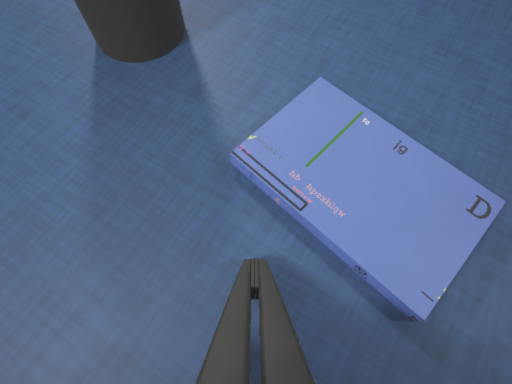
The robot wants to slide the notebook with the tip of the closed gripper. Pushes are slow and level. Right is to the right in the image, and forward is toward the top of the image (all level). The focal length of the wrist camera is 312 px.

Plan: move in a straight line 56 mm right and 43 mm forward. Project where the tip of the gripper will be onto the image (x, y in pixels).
(349, 191)

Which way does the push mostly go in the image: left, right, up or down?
right

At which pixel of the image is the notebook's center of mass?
(359, 181)

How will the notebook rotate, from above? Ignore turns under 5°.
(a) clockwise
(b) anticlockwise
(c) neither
c
